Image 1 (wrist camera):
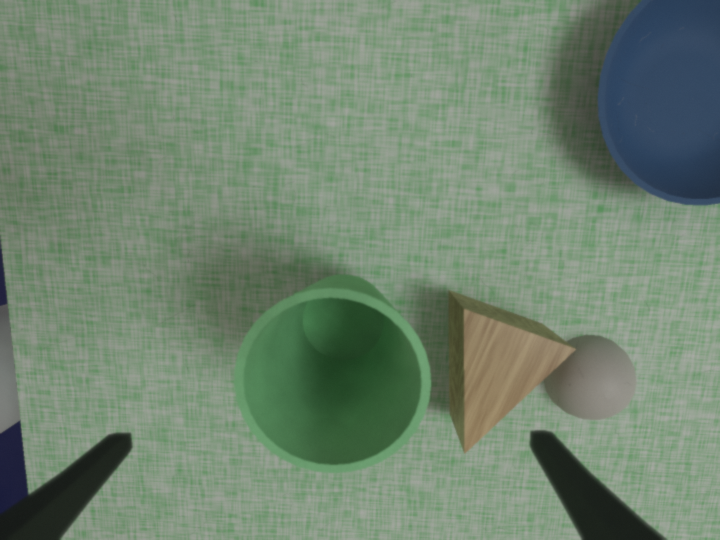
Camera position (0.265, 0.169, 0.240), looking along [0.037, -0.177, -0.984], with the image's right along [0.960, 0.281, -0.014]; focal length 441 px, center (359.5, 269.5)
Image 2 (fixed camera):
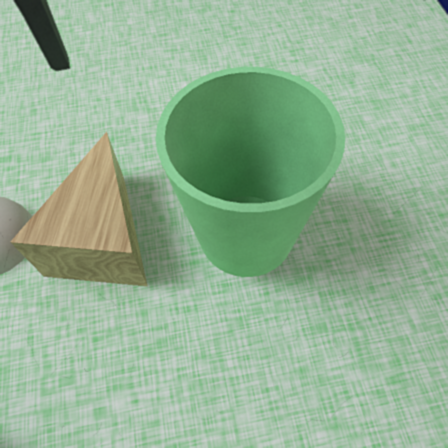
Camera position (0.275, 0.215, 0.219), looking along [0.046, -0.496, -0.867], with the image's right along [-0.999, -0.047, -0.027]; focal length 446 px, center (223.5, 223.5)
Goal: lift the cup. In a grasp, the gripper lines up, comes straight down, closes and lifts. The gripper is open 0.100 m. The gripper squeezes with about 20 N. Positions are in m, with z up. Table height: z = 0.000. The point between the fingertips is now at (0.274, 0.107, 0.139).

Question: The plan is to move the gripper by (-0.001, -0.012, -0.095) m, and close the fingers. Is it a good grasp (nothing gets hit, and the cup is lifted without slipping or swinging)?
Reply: Yes.

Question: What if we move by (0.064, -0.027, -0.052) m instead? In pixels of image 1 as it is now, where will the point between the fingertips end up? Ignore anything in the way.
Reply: (482, 469)

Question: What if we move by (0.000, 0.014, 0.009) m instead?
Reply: (342, 407)

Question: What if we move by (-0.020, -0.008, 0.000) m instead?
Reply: (245, 444)

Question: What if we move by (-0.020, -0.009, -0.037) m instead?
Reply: (273, 383)

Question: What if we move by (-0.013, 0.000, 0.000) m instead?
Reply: (281, 425)

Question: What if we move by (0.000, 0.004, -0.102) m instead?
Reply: (349, 312)

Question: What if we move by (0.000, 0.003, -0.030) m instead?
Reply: (339, 377)

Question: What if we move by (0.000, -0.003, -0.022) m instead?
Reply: (332, 407)
